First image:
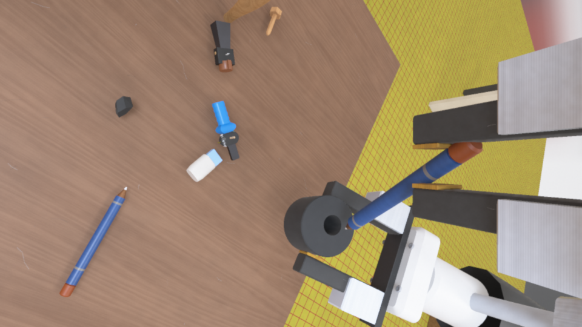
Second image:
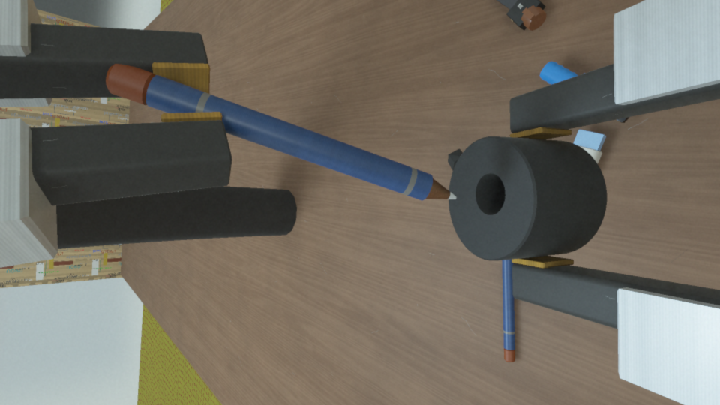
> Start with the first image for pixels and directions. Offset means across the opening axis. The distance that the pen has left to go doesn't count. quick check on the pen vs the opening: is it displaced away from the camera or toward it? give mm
away from the camera, 1.0 mm
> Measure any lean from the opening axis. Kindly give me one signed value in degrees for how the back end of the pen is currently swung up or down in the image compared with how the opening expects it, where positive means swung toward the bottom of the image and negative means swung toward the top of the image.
-21°
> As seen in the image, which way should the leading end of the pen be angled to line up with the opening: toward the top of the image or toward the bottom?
top
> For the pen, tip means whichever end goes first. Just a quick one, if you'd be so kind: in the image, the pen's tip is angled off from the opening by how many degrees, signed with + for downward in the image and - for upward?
+21°
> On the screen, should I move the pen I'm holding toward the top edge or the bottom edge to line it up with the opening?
top
